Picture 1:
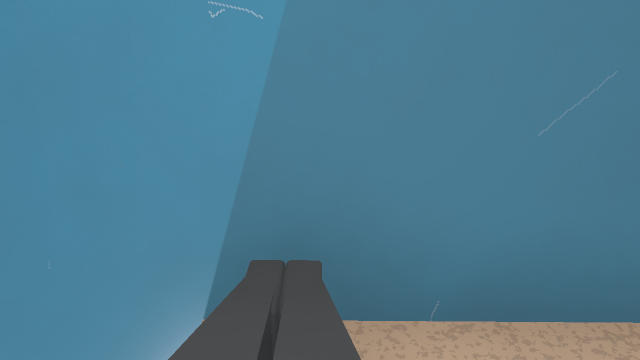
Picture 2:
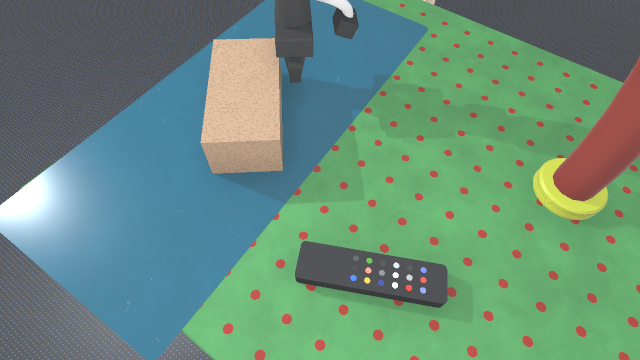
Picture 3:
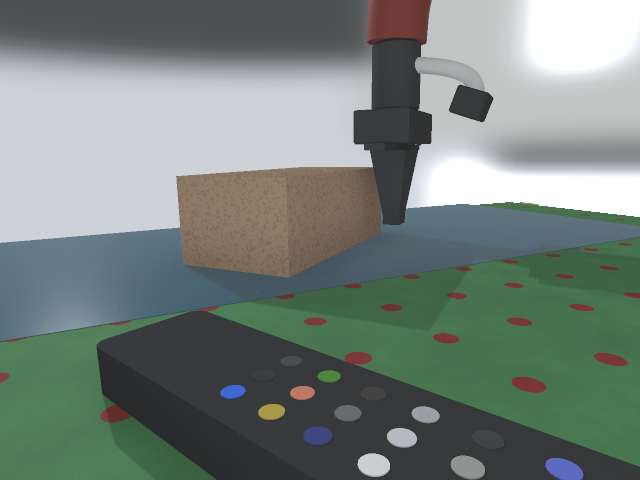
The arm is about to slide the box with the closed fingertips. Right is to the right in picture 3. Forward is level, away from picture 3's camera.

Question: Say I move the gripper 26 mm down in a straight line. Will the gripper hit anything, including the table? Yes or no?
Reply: Yes
